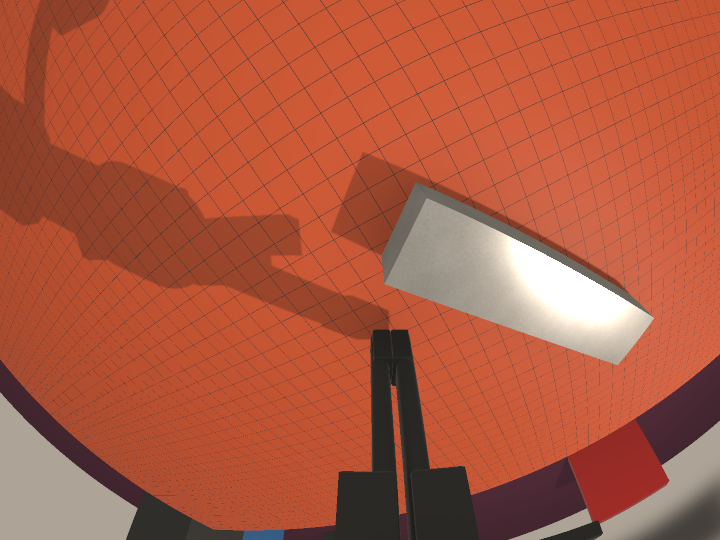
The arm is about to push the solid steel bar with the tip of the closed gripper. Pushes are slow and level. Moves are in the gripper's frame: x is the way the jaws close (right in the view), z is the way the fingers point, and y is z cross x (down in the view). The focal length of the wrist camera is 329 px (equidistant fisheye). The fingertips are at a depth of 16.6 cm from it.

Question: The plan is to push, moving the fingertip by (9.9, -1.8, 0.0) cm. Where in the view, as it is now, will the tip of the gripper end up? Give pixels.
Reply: (567, 308)

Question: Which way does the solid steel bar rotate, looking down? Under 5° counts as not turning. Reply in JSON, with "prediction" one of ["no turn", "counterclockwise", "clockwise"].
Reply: {"prediction": "counterclockwise"}
